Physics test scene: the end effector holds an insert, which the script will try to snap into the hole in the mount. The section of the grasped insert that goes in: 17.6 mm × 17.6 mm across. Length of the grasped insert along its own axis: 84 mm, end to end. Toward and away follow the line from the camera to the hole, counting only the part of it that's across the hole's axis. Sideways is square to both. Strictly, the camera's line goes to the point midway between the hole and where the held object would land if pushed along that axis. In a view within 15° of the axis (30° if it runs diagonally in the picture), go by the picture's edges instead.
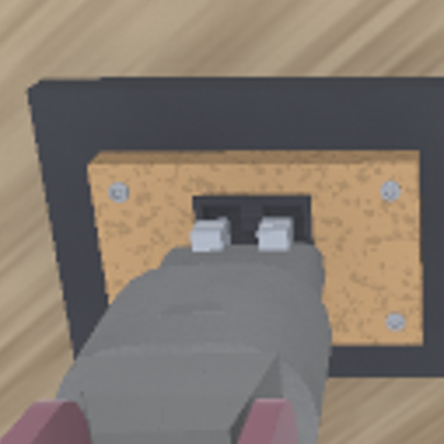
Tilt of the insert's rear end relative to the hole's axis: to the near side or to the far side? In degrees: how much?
3° to the near side
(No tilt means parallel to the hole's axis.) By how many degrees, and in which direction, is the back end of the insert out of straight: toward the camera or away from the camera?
3°, toward the camera
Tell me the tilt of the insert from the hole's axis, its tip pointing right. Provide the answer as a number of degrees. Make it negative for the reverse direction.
-1
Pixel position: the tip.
(249, 260)
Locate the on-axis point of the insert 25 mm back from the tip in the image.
(231, 308)
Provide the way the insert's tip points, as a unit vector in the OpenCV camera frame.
[-0.06, -0.40, 0.91]
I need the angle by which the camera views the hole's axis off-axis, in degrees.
24
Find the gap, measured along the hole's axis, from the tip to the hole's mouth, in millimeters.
6
